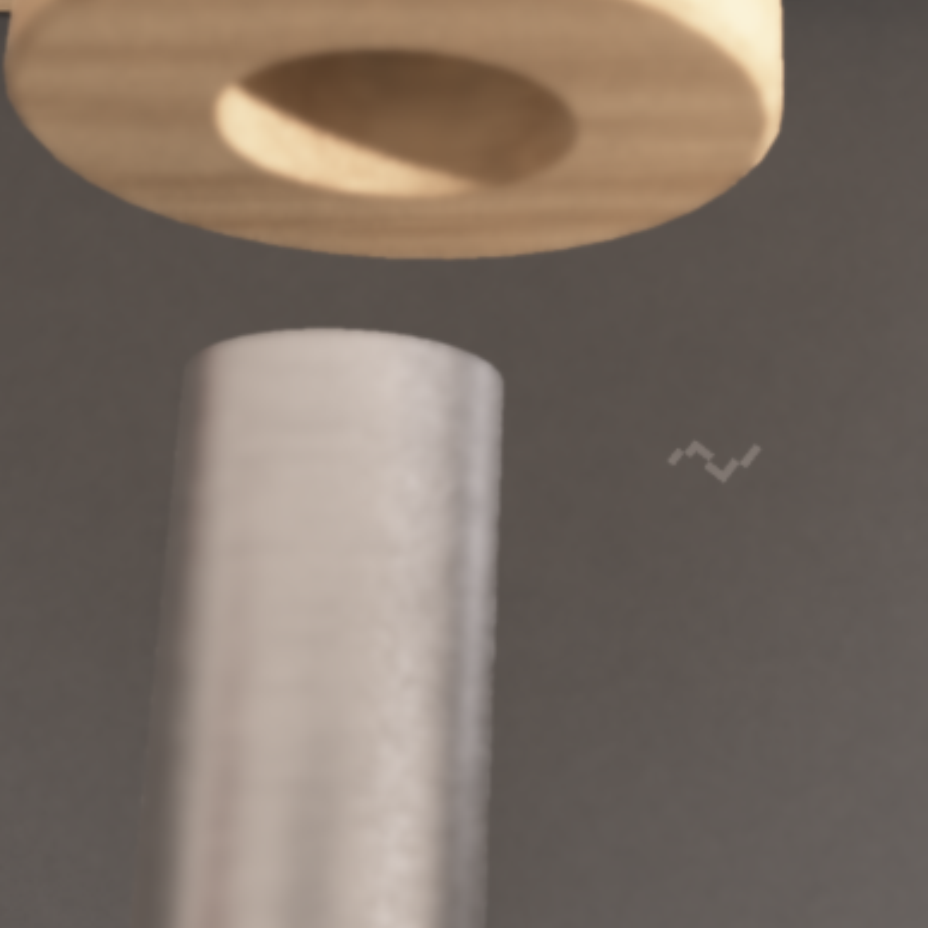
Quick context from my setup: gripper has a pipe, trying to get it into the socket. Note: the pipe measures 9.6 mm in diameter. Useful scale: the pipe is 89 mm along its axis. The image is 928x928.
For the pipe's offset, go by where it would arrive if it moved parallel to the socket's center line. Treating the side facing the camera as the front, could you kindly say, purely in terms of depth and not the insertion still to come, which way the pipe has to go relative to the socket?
Toward the front
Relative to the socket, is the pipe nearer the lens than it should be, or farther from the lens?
Farther
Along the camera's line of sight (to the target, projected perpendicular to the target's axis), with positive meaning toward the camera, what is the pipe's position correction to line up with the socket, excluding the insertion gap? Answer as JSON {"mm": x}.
{"mm": 4}
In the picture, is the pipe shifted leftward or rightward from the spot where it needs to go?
It's shifted leftward.
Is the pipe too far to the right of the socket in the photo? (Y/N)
N
